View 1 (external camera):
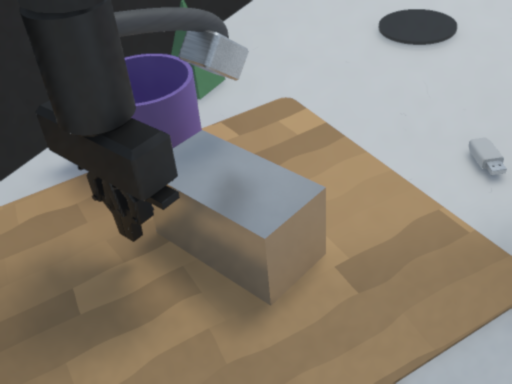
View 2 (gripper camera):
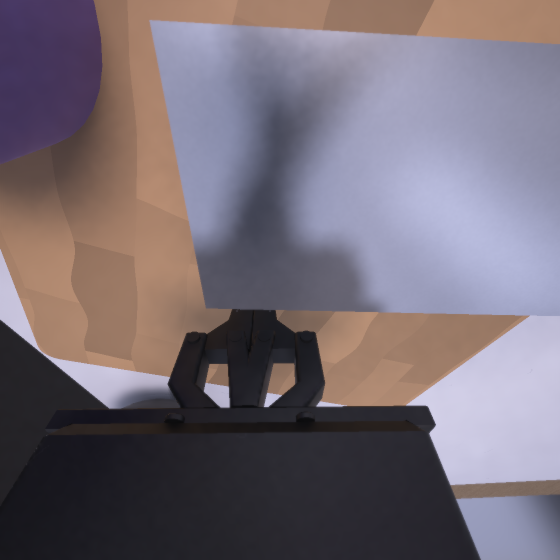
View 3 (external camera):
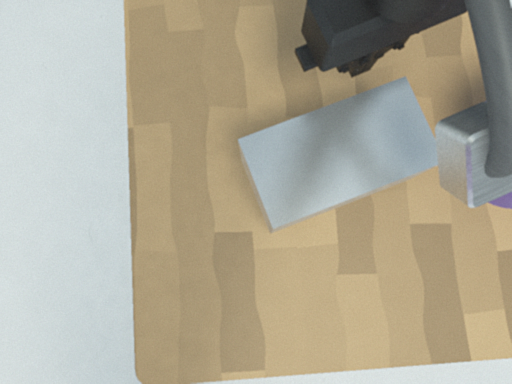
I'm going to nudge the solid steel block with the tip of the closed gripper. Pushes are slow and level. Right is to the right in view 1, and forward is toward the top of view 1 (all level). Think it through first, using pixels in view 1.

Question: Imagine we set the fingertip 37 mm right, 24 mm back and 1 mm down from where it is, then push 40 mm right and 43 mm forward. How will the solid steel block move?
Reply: Center of mass: (234, 211)
Path: (181, 257) to (241, 211)
The line of the push goes through the center of mass.
That leaves almost no lever to turn it.
Answer: It slides along with almost no turn.
